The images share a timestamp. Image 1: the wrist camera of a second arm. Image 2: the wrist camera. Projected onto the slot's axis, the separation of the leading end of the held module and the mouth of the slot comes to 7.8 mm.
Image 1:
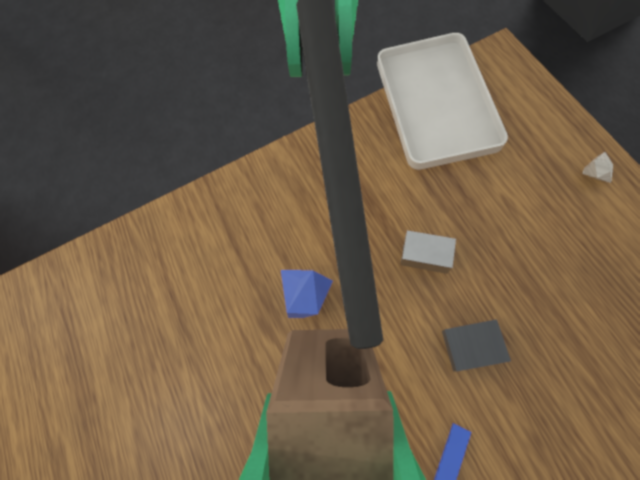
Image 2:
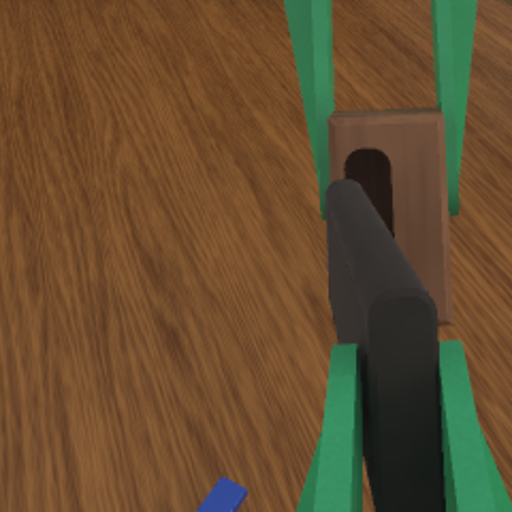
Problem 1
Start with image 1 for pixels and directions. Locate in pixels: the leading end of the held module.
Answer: [362, 329]

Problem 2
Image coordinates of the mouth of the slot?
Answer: [345, 358]

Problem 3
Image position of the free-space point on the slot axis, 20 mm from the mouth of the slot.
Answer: [344, 298]

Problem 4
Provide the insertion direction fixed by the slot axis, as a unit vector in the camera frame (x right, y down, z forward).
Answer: [0.03, 0.99, 0.11]

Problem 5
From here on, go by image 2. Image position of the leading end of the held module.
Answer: [345, 245]

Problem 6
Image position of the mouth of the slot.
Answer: [369, 217]

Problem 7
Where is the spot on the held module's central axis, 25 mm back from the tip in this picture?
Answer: [355, 271]

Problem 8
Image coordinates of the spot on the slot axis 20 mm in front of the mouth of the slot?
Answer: [368, 234]

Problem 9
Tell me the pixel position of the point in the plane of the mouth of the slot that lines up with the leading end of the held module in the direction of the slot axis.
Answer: [347, 238]

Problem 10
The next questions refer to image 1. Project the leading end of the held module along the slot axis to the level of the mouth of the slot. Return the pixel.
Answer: [363, 351]

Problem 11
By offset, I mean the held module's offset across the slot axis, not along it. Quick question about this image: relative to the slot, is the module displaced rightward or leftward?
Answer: It's displaced rightward.

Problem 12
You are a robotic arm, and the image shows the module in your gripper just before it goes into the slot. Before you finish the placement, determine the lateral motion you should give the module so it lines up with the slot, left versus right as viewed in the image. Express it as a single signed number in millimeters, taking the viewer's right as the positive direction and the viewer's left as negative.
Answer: -5.9 mm

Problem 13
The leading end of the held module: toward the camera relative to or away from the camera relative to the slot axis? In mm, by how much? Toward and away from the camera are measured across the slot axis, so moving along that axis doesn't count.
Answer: away, 5.8 mm

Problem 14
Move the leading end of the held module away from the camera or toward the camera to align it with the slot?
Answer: toward

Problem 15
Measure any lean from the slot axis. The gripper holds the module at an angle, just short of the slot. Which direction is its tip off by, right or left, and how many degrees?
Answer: Right, 7.7 degrees

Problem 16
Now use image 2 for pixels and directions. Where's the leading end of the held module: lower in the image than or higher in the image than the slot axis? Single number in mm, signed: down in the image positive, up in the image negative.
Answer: 5.6
